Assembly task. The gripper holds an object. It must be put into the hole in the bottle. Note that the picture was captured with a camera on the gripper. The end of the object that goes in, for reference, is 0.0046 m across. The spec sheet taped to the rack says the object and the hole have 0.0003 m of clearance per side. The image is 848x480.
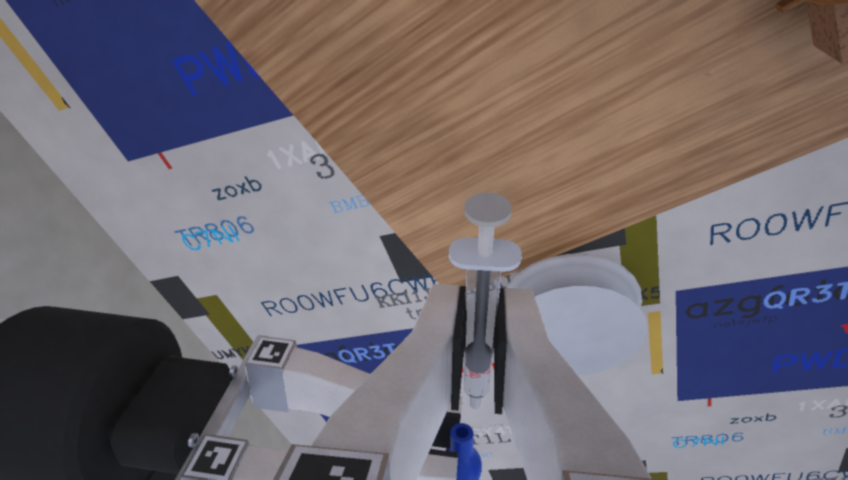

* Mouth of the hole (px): [462, 432]
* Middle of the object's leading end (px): [475, 404]
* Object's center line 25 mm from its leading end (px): [477, 366]
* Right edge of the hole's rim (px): [468, 432]
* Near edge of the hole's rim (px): [461, 438]
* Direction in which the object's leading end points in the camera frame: [0.04, 0.73, 0.68]
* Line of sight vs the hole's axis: 36 degrees
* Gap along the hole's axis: 0.0159 m
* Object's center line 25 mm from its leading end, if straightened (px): [477, 355]
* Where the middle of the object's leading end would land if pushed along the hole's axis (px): [473, 432]

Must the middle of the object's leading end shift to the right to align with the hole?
No

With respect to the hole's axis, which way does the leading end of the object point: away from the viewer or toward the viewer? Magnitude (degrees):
Away, 10 degrees
